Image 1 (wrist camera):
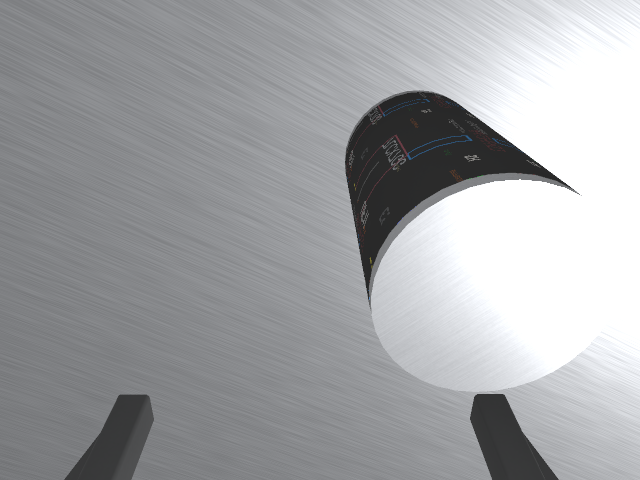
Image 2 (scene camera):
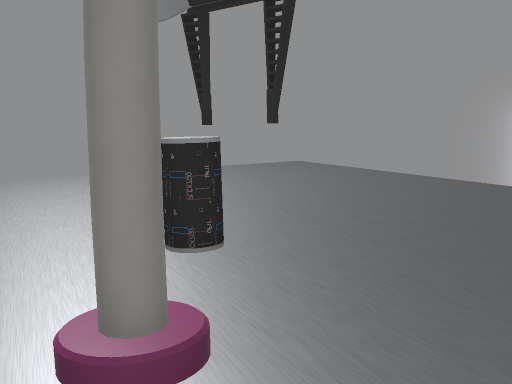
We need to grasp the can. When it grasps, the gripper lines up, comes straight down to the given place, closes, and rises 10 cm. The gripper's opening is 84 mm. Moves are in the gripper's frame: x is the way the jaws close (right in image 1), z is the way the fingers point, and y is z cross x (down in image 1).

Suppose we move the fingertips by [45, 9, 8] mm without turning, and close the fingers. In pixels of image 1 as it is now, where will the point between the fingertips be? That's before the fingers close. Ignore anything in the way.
[468, 408]

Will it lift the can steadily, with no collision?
No.
